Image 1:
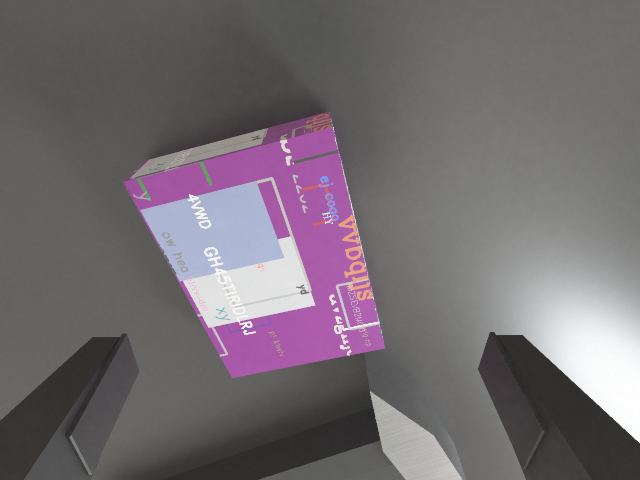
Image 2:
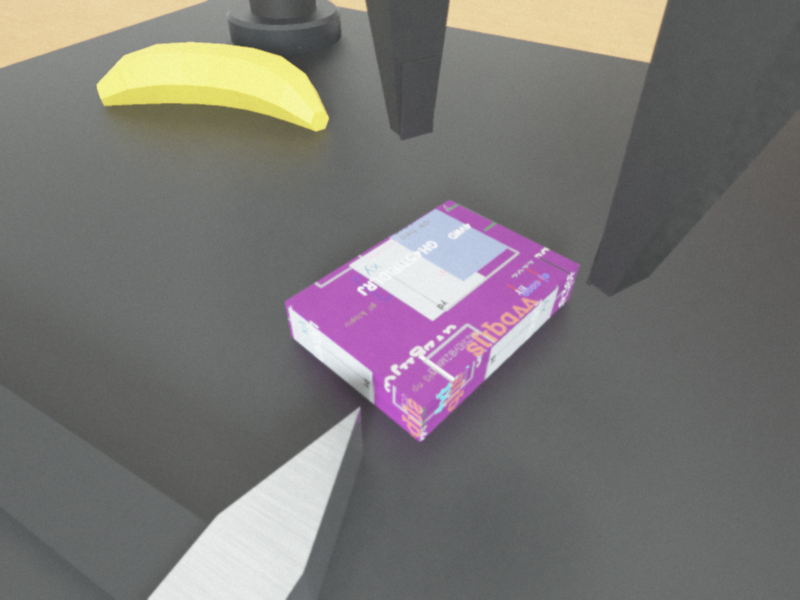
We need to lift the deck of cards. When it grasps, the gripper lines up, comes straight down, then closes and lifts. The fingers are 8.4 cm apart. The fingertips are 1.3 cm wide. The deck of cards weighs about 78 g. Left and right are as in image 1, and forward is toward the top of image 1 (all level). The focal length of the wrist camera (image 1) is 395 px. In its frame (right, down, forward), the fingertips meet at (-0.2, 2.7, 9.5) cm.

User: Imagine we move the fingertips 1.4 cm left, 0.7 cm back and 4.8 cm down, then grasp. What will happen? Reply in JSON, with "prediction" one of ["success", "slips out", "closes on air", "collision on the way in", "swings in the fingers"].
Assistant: {"prediction": "success"}

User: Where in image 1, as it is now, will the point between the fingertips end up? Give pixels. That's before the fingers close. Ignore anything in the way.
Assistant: (270, 262)

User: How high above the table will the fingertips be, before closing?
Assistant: 1.1 cm

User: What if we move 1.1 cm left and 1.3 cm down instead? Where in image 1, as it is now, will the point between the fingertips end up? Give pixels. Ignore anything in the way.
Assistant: (267, 316)
